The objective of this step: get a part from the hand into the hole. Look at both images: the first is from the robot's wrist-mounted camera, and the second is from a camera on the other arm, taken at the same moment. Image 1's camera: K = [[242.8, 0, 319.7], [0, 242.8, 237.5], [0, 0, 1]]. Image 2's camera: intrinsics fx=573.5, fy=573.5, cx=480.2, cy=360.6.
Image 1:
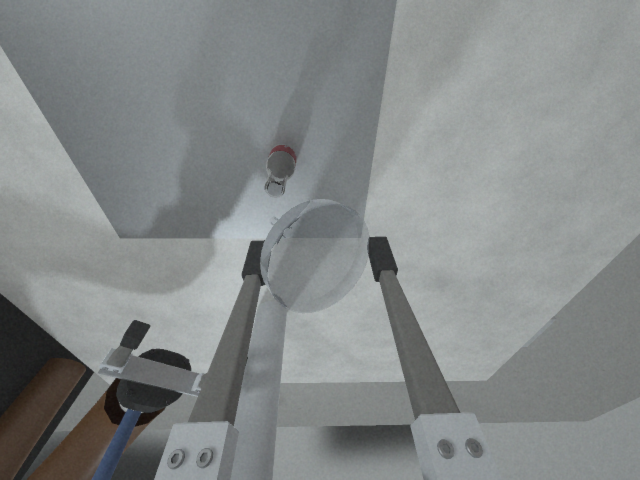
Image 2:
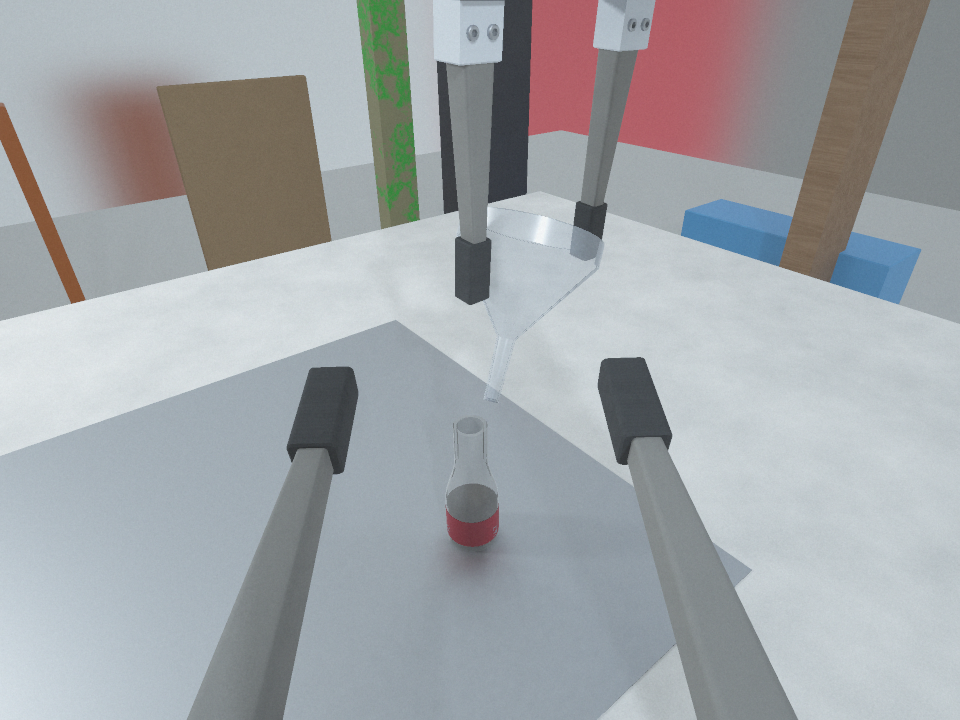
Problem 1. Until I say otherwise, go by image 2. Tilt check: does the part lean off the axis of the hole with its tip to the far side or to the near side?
near side
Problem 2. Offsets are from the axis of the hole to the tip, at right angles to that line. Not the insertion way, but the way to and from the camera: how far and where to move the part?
12.1 mm farther from the camera
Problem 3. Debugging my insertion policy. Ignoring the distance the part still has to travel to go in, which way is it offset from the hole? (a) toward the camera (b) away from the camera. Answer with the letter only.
a
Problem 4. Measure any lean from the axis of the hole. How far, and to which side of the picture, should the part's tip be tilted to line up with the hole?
15° to the right
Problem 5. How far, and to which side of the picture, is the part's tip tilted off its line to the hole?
15° to the left
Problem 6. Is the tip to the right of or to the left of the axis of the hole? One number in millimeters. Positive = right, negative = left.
9.6
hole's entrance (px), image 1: (274, 188)
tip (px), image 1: (273, 220)
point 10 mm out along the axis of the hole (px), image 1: (273, 194)
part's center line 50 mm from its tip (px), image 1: (302, 244)
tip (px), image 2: (490, 400)
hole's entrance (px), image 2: (470, 425)
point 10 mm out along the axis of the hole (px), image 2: (469, 408)
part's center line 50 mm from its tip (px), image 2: (518, 287)
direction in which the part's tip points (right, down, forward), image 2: [-0.23, 0.97, 0.05]
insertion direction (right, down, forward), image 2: [0.01, 0.85, 0.53]
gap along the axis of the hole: 22.8 mm
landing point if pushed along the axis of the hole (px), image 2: (491, 441)
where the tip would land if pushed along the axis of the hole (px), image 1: (276, 205)
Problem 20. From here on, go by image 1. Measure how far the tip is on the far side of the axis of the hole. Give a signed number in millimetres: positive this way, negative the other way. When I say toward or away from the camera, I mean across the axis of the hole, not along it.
14.7
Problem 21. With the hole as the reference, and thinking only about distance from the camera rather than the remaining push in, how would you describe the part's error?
Further from the camera than the target
